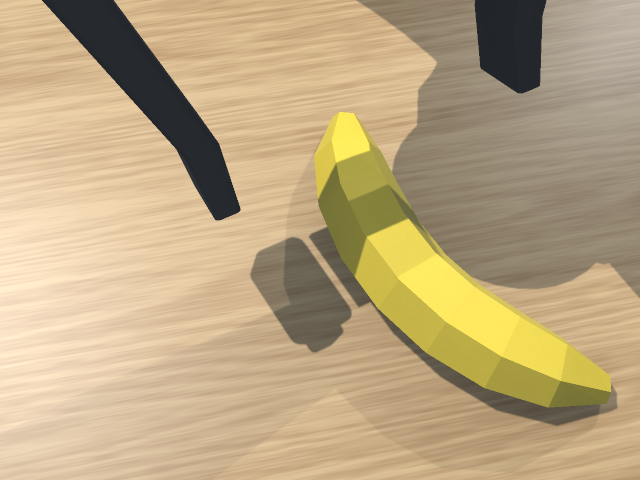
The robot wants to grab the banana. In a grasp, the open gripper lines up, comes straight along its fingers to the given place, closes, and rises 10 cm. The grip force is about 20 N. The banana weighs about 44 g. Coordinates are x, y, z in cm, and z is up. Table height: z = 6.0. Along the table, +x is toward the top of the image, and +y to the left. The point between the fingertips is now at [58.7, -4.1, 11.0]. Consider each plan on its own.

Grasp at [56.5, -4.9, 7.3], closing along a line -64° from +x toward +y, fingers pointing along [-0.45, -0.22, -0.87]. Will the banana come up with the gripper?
Yes.

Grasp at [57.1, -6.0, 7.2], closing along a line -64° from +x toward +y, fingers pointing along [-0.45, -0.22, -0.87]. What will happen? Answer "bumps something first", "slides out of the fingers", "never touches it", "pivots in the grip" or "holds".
holds

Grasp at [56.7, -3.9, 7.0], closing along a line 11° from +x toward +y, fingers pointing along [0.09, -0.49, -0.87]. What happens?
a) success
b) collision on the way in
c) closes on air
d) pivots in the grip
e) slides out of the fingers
b
